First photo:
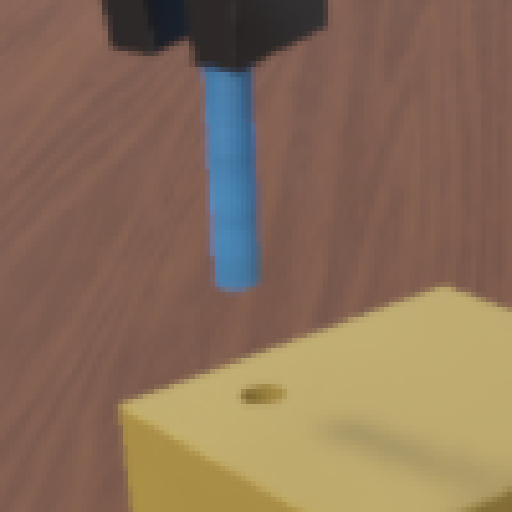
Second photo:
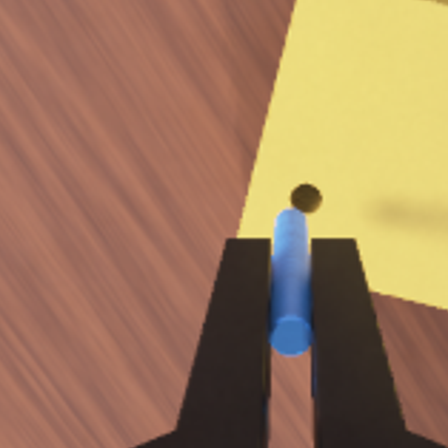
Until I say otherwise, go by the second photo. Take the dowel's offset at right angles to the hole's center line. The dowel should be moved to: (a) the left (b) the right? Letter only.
b
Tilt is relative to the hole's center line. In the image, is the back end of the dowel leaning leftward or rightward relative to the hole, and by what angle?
Rightward, 2°
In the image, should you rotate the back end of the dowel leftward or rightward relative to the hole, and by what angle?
Leftward, 2°
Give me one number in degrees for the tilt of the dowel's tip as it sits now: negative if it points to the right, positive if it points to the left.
+2°
